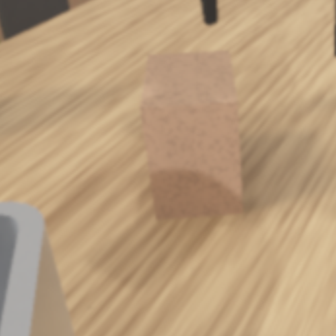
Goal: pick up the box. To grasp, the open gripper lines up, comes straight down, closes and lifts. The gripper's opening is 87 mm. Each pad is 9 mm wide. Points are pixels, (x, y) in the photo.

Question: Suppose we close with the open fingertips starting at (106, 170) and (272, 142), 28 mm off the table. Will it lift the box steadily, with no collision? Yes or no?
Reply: Yes
